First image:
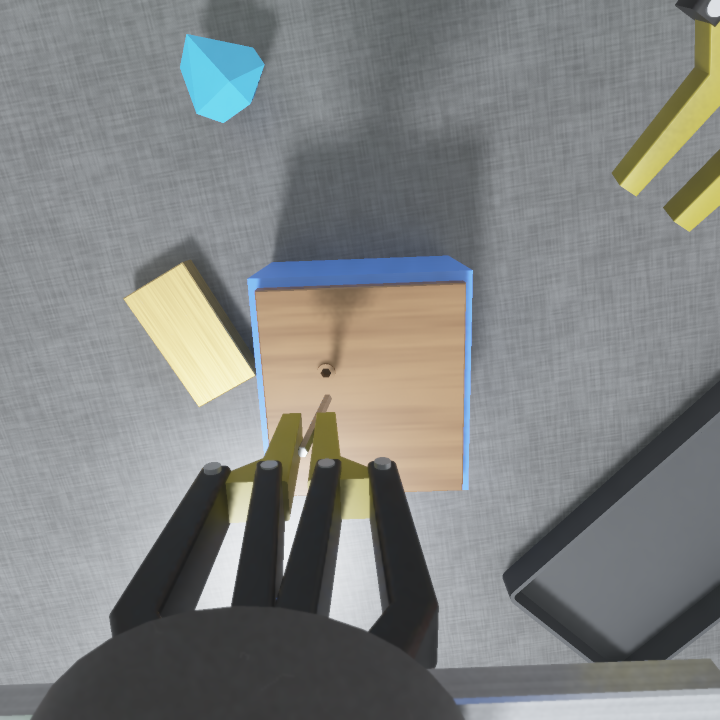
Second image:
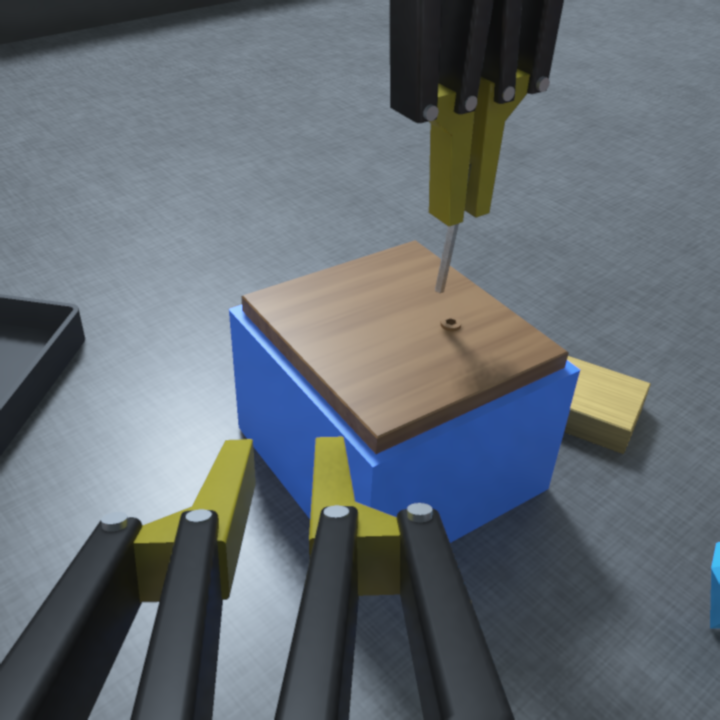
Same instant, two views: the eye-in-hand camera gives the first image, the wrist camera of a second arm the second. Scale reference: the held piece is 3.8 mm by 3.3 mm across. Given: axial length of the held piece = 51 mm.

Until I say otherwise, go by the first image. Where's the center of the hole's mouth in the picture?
(325, 373)

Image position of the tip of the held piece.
(327, 398)

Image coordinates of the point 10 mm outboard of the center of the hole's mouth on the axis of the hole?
(324, 380)

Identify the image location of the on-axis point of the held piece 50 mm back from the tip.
(303, 451)

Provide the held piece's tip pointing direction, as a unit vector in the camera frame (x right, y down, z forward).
[0.10, -0.27, 0.96]

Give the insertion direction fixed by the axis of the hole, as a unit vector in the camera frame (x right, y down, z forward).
[0.00, -0.28, 0.96]

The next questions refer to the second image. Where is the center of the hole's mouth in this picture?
(451, 321)

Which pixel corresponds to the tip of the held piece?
(439, 291)

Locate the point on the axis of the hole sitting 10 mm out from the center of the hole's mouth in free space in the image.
(453, 300)

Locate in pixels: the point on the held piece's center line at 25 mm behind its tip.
(452, 231)

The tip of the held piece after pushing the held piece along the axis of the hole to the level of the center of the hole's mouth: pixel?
(436, 312)

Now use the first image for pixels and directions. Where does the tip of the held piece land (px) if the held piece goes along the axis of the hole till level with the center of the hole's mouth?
(329, 390)

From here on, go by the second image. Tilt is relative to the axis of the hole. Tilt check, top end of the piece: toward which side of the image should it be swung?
Left

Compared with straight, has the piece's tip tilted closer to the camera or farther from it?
Closer to the camera.

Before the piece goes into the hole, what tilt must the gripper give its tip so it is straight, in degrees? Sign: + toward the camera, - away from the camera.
-3°

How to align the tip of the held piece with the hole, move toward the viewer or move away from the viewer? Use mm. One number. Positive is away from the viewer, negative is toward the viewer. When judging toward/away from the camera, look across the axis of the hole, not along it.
-5.0

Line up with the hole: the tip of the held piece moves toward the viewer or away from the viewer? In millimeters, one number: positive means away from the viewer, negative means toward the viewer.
-5.0

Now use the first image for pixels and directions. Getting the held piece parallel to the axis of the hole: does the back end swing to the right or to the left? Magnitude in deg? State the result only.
right, 6 degrees

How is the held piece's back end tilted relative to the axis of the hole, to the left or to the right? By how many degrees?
left, 6 degrees
